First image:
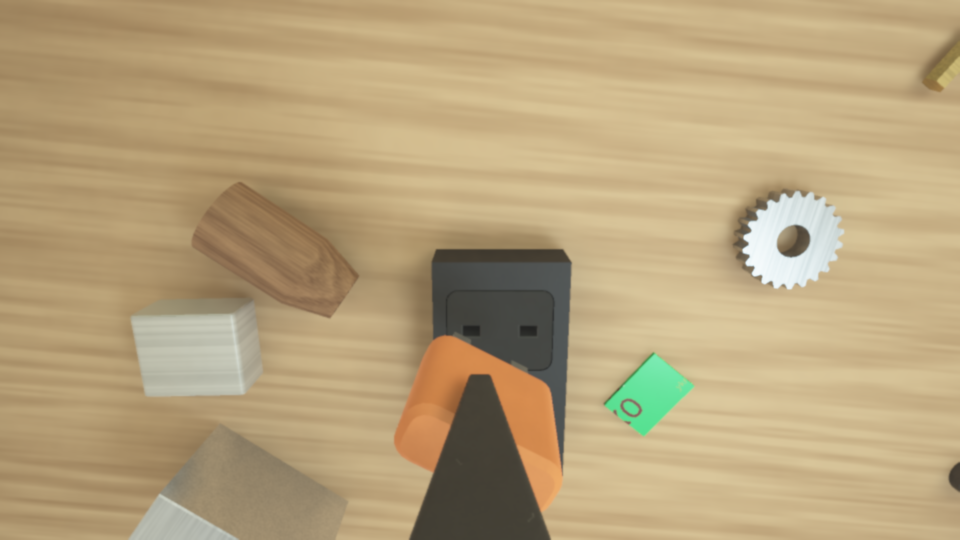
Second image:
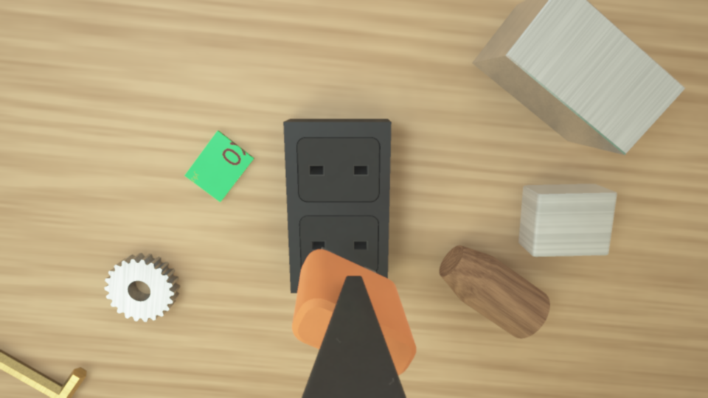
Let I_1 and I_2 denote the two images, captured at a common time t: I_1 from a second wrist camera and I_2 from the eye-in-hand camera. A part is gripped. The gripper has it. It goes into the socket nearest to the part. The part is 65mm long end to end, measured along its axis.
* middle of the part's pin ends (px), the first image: [488, 354]
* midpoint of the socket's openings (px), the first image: [499, 331]
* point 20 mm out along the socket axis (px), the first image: [501, 351]
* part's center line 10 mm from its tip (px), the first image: [487, 366]
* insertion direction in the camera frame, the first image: [0.00, -0.25, 0.97]
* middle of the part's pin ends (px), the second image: [347, 262]
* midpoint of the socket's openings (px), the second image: [339, 245]
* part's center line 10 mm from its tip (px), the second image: [348, 271]
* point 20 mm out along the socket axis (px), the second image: [337, 260]
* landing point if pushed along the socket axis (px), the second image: [348, 245]
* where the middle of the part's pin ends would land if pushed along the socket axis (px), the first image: [487, 331]
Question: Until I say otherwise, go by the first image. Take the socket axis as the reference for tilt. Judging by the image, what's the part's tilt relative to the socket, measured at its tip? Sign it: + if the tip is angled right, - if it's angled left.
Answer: 3°
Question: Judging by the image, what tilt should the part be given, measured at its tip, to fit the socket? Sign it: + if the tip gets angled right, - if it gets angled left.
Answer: -3°
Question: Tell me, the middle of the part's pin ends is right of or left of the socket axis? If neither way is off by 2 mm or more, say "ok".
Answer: left
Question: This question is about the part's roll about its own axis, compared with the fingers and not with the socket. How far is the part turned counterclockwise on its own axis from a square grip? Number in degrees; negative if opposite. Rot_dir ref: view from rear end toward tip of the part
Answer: -27
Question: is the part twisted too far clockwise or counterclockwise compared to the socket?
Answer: clockwise
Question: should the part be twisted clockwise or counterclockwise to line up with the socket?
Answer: counterclockwise
